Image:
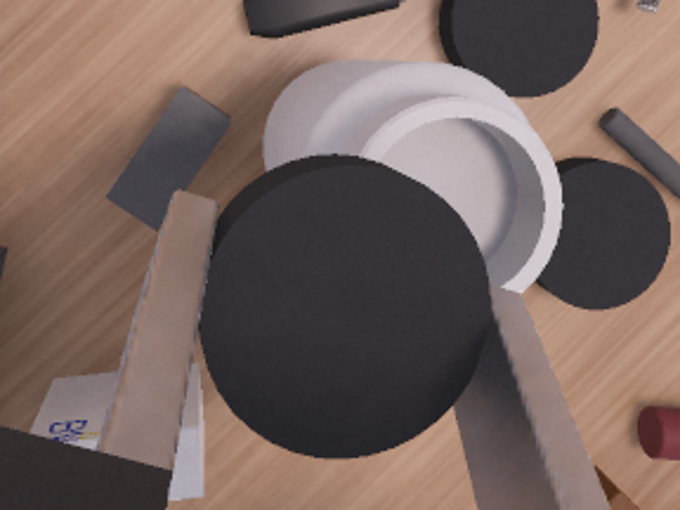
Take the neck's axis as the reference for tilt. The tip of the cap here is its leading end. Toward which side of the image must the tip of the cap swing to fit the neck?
Right

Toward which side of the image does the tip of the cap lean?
Left

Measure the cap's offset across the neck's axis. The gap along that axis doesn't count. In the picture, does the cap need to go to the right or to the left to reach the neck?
It needs to go to the right.

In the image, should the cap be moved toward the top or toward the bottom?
Top
